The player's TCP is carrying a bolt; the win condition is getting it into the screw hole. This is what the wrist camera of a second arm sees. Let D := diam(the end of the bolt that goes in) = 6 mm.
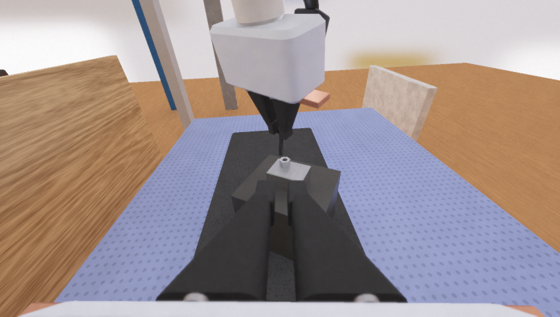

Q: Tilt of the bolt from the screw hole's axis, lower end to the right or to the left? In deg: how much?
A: 4° left
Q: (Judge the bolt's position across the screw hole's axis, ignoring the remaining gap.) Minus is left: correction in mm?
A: 5.3 mm
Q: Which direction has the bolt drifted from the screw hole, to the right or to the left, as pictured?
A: It has drifted to the left.
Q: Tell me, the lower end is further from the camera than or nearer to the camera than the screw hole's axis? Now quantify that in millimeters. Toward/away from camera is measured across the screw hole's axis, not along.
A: Can't tell exactly from this view: somewhere between 12.0 mm nearer and 1.0 mm nearer. I'd look again from closer, or from another side.
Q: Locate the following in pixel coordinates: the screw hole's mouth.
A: (284, 159)
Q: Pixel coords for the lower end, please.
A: (280, 154)
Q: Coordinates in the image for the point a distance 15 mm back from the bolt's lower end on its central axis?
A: (281, 145)
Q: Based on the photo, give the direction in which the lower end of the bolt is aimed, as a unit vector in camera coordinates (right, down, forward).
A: [-0.03, 0.82, 0.57]
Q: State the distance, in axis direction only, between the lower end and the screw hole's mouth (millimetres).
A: 12.2
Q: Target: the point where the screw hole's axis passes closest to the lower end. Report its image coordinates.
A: (284, 152)
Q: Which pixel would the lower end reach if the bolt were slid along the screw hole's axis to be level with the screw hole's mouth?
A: (281, 162)
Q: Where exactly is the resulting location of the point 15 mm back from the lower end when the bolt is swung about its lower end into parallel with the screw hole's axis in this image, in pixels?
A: (280, 145)
